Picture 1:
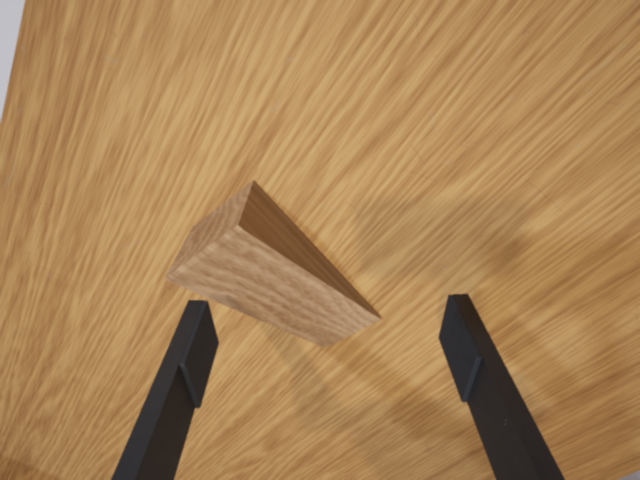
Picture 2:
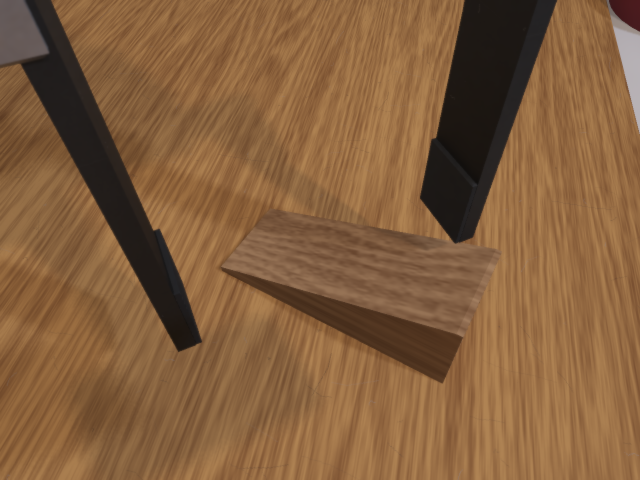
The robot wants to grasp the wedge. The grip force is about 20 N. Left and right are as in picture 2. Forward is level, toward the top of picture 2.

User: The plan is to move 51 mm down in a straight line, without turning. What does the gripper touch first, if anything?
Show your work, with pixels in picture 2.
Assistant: Path of the gripper's tip: (321, 263) to (324, 341)
Height above the table: 38 mm to -13 mm
After 7 mm, a finger hits the wedge at (467, 251).
Answer: The wedge
